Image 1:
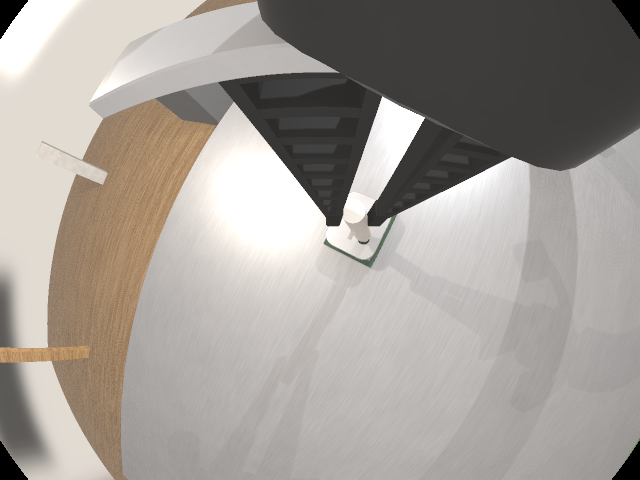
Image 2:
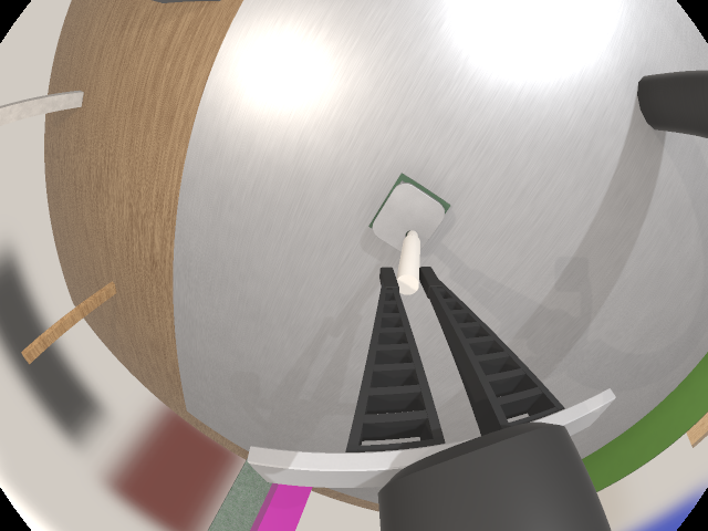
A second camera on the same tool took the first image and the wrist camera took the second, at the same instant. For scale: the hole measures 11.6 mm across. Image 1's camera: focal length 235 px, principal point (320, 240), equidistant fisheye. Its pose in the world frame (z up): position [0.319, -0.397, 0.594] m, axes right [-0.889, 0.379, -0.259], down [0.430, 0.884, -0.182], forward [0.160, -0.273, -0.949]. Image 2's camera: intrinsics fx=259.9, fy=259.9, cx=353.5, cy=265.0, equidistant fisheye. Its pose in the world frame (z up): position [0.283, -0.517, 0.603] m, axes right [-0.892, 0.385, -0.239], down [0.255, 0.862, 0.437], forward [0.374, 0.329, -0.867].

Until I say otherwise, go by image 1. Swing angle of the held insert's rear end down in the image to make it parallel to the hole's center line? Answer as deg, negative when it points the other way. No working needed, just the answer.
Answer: -1
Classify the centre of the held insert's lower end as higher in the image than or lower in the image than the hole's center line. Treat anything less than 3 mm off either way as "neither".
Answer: neither
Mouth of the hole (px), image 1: (363, 238)
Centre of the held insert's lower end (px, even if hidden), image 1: (364, 236)
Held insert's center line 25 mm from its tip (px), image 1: (362, 231)
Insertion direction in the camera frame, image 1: [0.26, 0.18, 0.95]
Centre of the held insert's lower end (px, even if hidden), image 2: (412, 235)
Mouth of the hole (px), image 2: (411, 236)
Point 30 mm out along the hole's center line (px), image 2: (410, 248)
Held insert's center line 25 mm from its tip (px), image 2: (411, 246)
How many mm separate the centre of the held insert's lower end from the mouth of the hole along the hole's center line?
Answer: Unclear from this far: roughly 0 to 13 mm. A closer look would settle it.
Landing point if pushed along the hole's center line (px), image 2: (412, 234)
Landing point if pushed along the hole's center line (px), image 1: (364, 237)
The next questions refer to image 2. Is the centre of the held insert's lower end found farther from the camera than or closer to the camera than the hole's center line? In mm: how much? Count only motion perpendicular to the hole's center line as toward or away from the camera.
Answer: 1.4 mm closer
